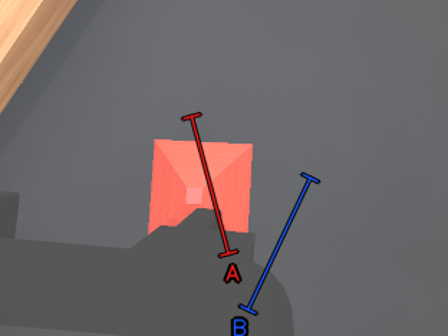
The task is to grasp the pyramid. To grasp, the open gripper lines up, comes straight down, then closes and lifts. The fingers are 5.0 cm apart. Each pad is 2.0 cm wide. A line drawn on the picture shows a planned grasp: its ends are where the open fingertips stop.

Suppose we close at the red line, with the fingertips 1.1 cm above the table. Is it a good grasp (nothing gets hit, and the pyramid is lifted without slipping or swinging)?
No
